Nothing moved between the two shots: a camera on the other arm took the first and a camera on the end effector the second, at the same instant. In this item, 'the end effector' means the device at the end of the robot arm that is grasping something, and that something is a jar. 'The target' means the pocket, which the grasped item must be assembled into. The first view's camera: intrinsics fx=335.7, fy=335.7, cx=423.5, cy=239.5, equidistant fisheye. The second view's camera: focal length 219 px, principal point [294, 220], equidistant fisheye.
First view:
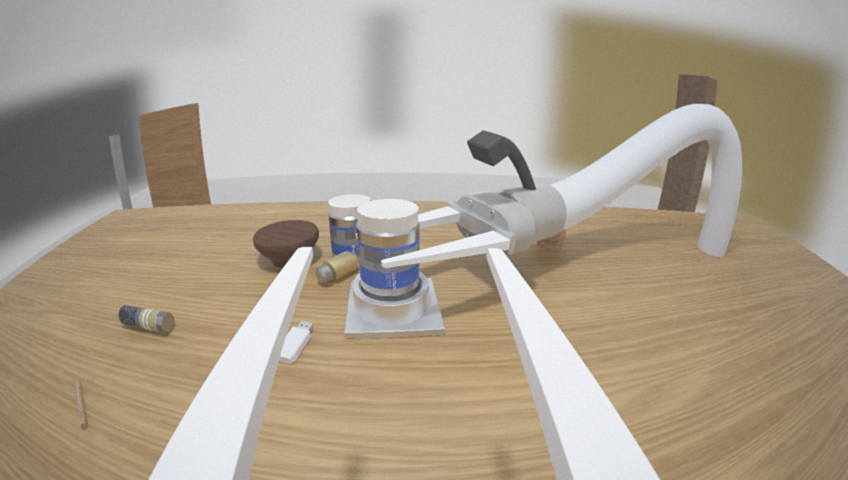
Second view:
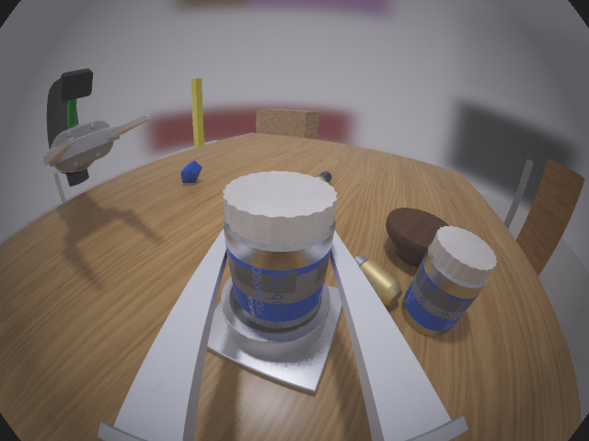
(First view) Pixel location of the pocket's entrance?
[390, 283]
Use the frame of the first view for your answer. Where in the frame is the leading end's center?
[389, 281]
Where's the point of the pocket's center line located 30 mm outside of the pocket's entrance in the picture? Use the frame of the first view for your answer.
[389, 253]
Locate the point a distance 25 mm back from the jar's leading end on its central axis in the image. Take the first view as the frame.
[389, 257]
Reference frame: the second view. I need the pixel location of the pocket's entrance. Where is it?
[275, 294]
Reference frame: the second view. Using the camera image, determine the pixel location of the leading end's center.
[278, 294]
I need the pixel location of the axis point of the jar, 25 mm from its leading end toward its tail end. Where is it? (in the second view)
[278, 265]
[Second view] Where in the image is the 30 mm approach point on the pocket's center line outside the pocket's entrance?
[274, 259]
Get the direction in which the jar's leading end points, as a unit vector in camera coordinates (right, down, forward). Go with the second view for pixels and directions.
[-0.06, 0.86, 0.51]
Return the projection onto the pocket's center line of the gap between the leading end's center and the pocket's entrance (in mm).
0.4
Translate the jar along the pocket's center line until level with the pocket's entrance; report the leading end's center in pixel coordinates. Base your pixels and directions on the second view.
[278, 294]
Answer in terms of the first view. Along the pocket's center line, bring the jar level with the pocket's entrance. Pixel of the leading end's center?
[389, 282]
